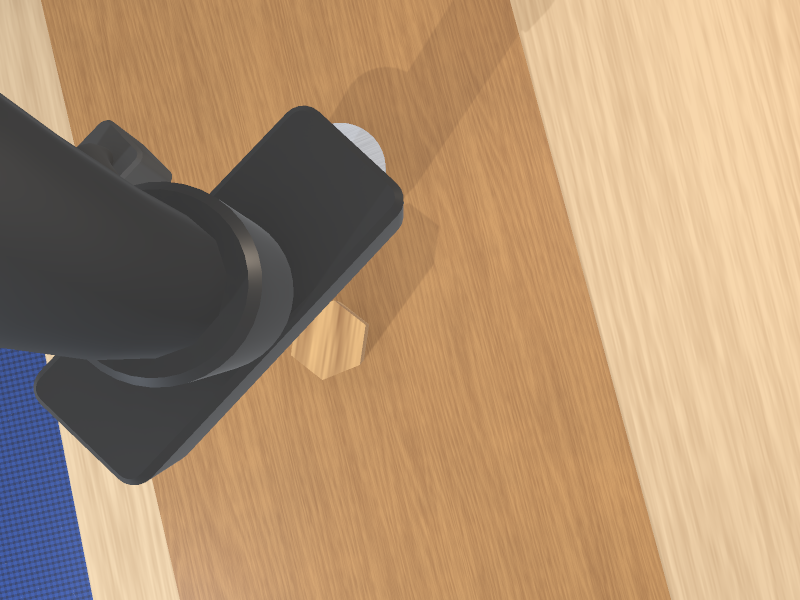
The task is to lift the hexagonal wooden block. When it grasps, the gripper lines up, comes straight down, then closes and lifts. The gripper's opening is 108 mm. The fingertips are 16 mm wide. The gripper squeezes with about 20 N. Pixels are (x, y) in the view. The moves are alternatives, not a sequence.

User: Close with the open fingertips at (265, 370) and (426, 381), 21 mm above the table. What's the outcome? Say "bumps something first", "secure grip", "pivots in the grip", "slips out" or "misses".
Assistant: slips out

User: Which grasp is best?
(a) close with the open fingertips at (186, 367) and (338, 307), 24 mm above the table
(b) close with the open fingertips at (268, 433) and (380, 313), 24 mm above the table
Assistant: (b)

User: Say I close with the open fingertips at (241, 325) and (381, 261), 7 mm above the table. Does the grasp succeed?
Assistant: No.

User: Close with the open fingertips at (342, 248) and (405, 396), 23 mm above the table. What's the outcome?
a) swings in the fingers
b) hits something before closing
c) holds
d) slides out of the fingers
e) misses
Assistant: d

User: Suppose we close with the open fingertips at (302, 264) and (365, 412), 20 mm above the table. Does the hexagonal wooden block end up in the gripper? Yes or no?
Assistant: Yes
